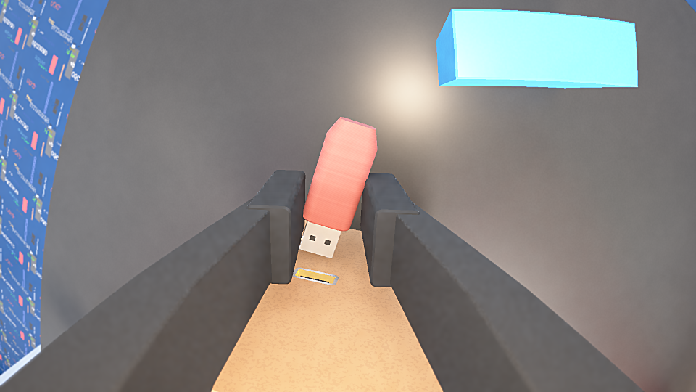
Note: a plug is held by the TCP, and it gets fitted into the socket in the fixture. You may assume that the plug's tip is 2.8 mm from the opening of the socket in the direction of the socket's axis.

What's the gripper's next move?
Swing the plug's rear end 10° left and 2° farther from the camera, pivoting on its tip. Roll it 11° clockwise, as seen from its rear end. Move the plug 0.9 mm right and 12.7 mm closer to the camera. Then push it straight in.
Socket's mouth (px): (315, 276)
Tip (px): (315, 251)
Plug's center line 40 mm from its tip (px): (351, 143)
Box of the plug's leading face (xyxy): [298, 243, 332, 259]
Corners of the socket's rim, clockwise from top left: (299, 268), (335, 276), (332, 284), (294, 275)
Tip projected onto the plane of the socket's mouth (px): (315, 258)
